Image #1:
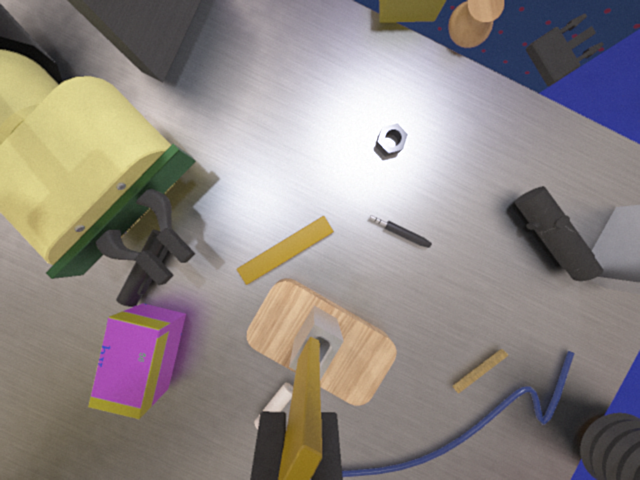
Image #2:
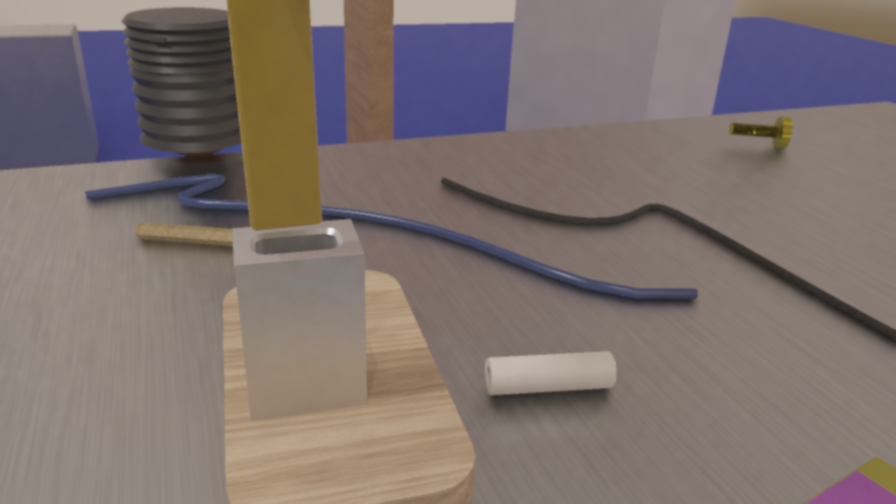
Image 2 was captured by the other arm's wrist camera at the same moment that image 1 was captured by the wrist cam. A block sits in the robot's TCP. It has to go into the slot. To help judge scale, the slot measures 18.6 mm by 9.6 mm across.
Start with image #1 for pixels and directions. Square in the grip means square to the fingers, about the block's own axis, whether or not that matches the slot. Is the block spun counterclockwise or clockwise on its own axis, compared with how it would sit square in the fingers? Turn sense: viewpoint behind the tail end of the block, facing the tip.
clockwise
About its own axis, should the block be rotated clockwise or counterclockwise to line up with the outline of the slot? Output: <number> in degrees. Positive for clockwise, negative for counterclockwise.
2
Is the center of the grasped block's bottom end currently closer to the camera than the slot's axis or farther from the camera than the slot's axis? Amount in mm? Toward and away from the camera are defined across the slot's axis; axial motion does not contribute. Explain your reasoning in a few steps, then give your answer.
Image #1: tip at (308, 350), slot at (316, 354)
Image #2: tip at (286, 222), slot at (296, 240)
Let g be the gap along the axis, d the offset away from image #1's camera, and s the offset to the right in image #1
s ≈ -4.3 mm
In image #1 it looks -1.9 mm out along the axis: 0.4 g + 0.91 d + 0.03 s = -1.9
In image #2 it looks 4.1 mm out along the axis: 0.9 g + 0.24 d + 0.36 s = 4.1
Solving: g = 7.7 mm, d = -5.3 mm
=> closer, 5.3 mm
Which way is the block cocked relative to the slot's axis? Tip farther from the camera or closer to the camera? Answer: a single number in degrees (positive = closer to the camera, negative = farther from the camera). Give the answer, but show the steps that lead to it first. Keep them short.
Tip at (308, 350)
50 mm back along its center line: (304, 407)
If it were straight, that would be at (306, 410)
The difference has a component of 3.0 px closer to the camera
At about 2.81 px/mm, that's 3.0 / 2.81 = 1.1 mm
Its tail end leans asin(1.1 / 50) = 1° that way, so its tip points farther from the camera
=> -1
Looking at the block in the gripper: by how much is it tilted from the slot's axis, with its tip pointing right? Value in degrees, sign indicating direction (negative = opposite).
1
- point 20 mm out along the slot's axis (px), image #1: (316, 371)
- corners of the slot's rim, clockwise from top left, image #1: (317, 335), (332, 344), (315, 372), (300, 363)
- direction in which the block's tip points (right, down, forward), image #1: [0.01, -0.02, 1.00]
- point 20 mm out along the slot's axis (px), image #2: (291, 158)
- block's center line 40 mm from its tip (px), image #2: (270, 33)
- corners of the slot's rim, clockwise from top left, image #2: (254, 235), (334, 228), (340, 246), (256, 253)
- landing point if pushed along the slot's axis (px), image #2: (288, 254)
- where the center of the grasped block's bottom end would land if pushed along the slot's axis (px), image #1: (308, 344)
